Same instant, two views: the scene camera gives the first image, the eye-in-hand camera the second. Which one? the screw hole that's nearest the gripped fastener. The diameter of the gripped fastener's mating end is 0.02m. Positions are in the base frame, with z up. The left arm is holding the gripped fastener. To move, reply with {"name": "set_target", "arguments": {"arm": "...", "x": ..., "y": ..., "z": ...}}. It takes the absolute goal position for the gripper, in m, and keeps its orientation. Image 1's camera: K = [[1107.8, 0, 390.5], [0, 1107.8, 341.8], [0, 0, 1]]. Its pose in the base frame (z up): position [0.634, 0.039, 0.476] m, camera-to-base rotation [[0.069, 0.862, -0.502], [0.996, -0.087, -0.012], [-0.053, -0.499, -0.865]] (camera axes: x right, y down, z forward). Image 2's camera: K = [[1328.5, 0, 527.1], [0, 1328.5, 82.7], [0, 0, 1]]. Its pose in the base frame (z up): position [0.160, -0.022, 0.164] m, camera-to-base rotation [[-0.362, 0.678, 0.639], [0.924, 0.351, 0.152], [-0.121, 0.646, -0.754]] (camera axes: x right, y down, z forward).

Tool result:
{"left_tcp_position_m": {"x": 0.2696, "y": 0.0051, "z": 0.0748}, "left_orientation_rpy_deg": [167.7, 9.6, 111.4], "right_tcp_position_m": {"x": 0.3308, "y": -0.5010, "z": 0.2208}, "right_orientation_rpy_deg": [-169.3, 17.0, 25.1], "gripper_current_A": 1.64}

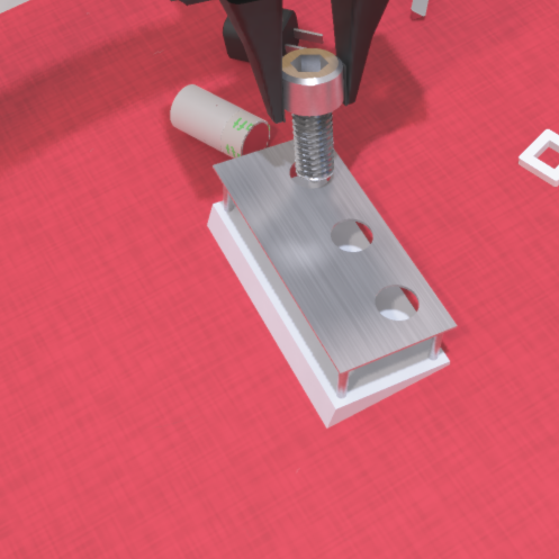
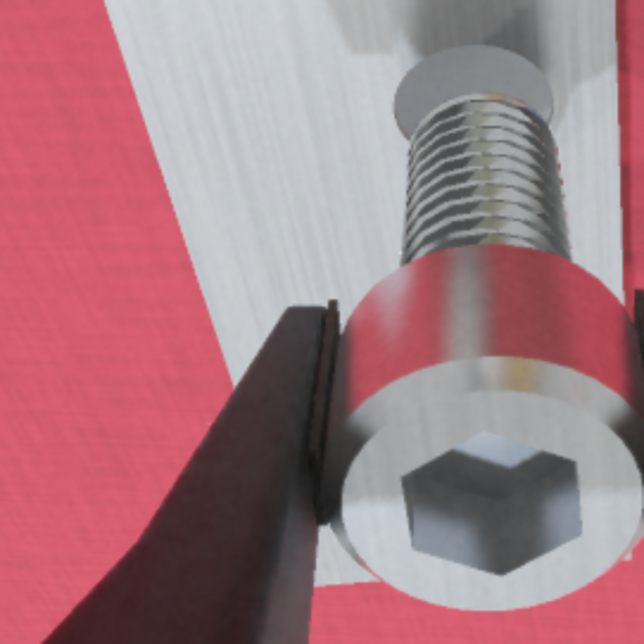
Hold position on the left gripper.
{"name": "set_target", "arguments": {"arm": "left", "x": 0.2696, "y": 0.0051, "z": 0.0748}}
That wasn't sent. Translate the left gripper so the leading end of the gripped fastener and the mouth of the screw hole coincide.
{"name": "set_target", "arguments": {"arm": "left", "x": 0.2670, "y": 0.0021, "z": 0.0699}}
